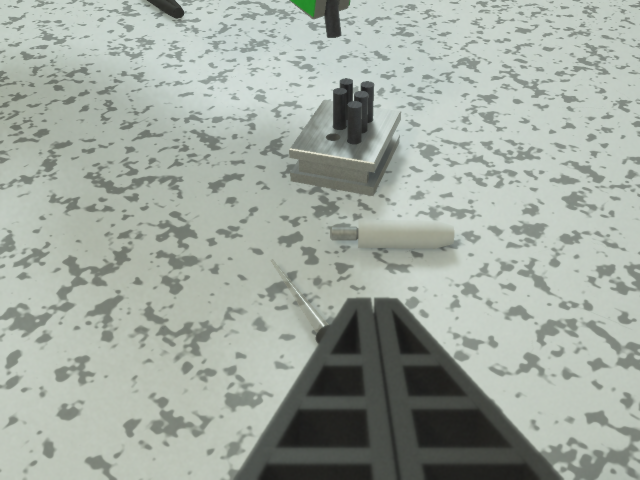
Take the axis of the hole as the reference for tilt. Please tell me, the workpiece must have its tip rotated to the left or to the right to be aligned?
To the left.
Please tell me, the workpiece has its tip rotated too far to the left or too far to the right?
Too far to the right.
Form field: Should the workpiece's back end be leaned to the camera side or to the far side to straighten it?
The back end should be leaned 10° to the camera side.
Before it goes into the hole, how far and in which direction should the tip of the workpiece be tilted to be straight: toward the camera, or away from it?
10° away from the camera
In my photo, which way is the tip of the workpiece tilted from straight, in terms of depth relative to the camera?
Toward the camera
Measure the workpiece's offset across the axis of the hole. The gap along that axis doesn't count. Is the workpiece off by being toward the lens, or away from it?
Away from the lens, 4.9 mm.
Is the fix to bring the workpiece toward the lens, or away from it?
Toward the lens, 4.9 mm.
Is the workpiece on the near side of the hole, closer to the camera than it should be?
No
